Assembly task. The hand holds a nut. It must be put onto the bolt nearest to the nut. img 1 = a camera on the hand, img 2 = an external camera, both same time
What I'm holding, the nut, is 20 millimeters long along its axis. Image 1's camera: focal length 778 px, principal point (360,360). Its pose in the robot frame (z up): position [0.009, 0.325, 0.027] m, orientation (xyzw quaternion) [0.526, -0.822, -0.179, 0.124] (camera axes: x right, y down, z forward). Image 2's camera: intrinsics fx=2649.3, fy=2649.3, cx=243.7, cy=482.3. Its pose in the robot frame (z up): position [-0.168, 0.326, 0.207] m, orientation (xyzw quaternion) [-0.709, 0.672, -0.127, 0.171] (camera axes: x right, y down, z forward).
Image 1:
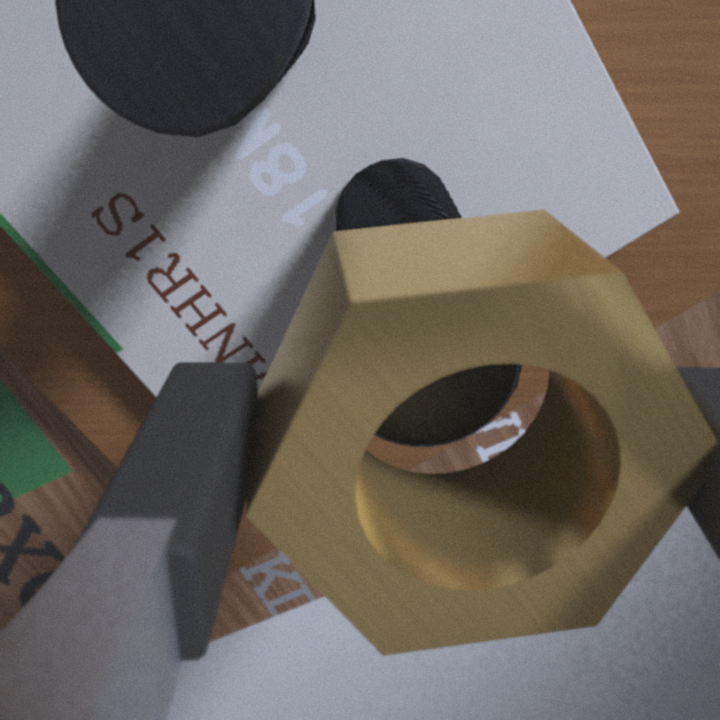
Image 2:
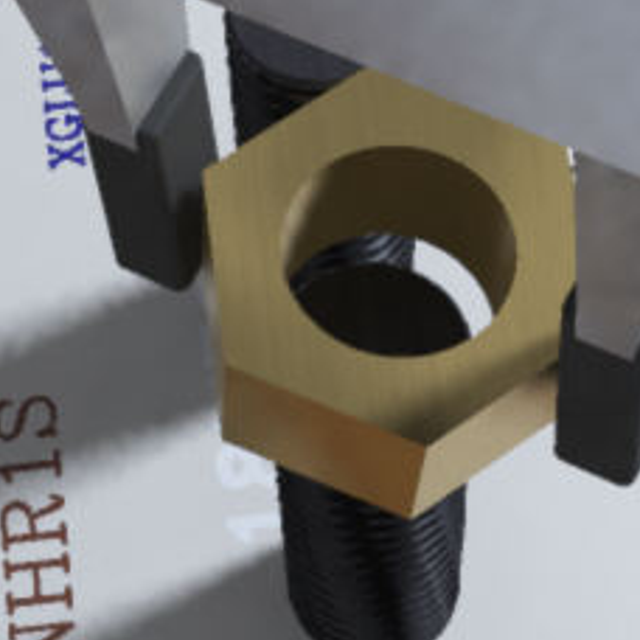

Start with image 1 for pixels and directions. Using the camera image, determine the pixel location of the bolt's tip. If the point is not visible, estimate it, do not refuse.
(426,368)
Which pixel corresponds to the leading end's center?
(444,383)
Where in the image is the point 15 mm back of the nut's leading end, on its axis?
(475,453)
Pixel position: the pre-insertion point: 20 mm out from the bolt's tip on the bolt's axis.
(445,457)
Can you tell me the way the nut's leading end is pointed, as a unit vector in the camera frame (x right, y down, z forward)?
[-0.10, -0.43, 0.90]
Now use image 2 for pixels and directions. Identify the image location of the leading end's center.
(384,333)
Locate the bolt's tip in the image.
(370,348)
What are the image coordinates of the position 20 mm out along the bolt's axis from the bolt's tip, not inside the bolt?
(368,261)
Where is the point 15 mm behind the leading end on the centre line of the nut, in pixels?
(394,273)
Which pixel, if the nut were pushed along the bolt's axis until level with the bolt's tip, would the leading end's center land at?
(384,352)
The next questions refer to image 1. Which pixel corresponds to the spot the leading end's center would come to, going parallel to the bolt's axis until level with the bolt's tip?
(440,366)
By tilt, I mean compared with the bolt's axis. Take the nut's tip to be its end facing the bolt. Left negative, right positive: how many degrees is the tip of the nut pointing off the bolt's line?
-5°
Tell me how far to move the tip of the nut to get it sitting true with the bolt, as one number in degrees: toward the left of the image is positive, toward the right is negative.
-5°
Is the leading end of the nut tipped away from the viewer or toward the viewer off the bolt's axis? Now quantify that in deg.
1° toward
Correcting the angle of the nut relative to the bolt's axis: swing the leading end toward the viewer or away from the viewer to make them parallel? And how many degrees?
1° away
